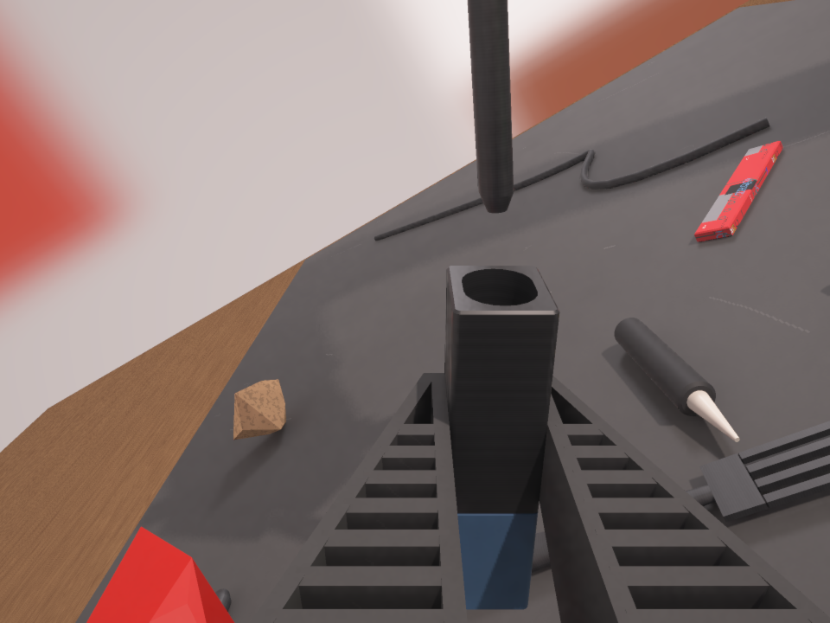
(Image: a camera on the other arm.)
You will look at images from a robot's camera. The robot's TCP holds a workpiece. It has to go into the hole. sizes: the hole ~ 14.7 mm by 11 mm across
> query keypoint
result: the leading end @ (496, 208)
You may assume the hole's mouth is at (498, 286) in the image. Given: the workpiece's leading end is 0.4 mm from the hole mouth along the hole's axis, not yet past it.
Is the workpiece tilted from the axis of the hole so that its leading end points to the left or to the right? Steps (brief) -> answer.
Leading end at (496, 208)
30 mm back along its center line: (489, 58)
If it were straight, that would be at (505, 57)
The difference has a component of 15.2 px to the left
At about 5.19 px/mm, that's 15.2 / 5.19 = 2.9 mm
Its tail end leans asin(2.9 / 30) = 6° that way, so its leading end points to the right
So: Right
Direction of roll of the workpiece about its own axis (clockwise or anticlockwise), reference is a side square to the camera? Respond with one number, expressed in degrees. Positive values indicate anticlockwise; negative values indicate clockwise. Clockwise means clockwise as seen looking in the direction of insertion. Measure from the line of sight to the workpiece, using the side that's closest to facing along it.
+6
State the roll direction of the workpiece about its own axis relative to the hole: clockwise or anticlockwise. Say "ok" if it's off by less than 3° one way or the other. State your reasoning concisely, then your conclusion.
Across its leading end, its midline runs from (486, 209) to (506, 207)
Matched to the hole, that would run from (486, 209) to (506, 207)
So it's rolled about 0°
So: ok
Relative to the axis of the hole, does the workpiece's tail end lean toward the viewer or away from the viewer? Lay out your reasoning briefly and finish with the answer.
If it were straight, the workpiece would be seen about 75° from end-on
It's seen about 73° from end-on
Its tail end leans 75 - 73 = 2° toward the viewer, so its leading end points away from the viewer
So: Toward
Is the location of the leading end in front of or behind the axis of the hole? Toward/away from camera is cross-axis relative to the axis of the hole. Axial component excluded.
Behind
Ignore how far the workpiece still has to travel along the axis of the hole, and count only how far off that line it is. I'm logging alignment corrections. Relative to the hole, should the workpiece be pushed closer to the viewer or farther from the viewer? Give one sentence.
It should be pushed closer to the viewer.
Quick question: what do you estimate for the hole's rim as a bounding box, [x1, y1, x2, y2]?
[461, 268, 537, 305]
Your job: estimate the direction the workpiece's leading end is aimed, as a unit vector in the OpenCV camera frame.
[0.10, 0.90, 0.43]
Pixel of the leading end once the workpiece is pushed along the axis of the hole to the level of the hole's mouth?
(496, 210)
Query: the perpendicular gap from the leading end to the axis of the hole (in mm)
43.0 mm
